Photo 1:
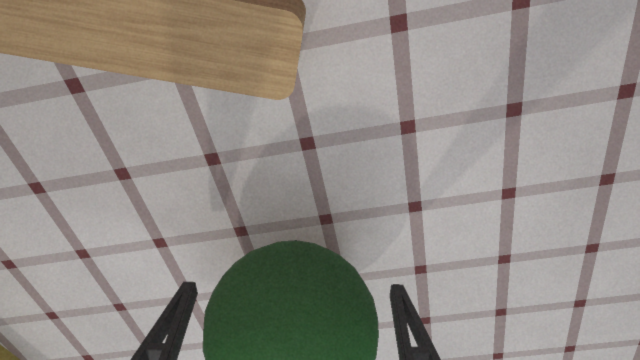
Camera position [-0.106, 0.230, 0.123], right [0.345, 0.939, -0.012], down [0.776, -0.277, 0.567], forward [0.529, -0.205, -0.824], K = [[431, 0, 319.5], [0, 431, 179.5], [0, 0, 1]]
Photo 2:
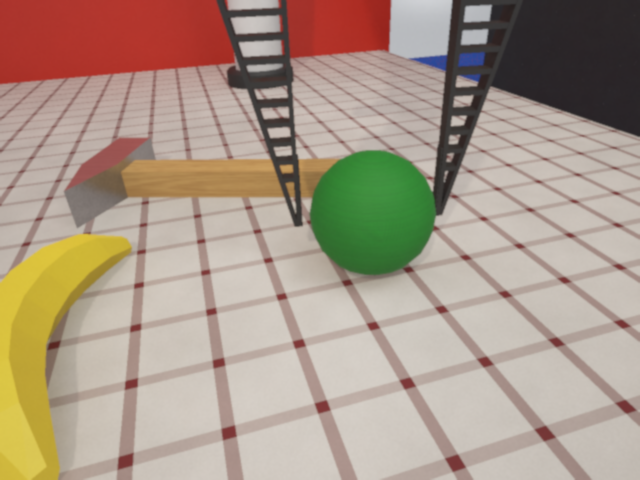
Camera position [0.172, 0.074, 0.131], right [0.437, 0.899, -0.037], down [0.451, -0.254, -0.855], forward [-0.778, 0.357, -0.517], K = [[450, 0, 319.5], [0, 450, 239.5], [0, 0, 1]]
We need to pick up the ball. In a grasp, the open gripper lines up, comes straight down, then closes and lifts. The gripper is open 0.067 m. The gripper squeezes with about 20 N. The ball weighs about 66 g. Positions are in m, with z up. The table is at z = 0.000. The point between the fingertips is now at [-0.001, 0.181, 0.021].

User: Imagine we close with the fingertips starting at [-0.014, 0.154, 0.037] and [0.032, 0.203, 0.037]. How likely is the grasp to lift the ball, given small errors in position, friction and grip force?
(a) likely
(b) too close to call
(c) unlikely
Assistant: b
